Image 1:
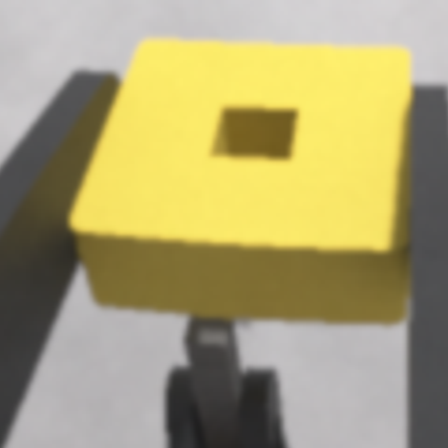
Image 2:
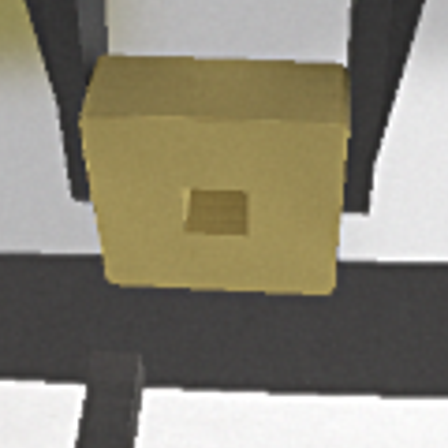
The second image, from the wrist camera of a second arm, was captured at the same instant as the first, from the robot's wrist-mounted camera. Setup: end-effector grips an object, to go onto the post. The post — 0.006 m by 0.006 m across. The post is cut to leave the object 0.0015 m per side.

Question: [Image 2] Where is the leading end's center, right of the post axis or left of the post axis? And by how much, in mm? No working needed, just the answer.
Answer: right, 9.4 mm

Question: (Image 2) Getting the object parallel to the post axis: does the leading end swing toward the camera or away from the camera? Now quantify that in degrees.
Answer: 0°

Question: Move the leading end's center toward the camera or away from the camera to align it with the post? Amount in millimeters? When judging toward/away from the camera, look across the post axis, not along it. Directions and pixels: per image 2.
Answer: away, 3.0 mm
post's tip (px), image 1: (207, 326)
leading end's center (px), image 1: (263, 210)
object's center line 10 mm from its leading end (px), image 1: (257, 148)
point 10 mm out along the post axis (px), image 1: (199, 279)
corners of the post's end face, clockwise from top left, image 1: (190, 308), (232, 311), (226, 344), (182, 340)
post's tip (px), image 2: (119, 366)
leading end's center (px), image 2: (215, 212)
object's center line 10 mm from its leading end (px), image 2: (222, 162)
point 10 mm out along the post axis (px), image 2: (130, 302)
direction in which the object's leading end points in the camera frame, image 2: [-0.06, 0.75, -0.66]
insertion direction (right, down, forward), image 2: [-0.06, 0.75, -0.66]
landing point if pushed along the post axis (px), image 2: (197, 364)
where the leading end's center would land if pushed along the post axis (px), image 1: (277, 339)

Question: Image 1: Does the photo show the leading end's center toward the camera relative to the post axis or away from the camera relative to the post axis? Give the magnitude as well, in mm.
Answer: toward, 3.8 mm

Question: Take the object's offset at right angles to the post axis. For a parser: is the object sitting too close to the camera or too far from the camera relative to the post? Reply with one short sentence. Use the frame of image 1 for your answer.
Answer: It is too close to the camera.
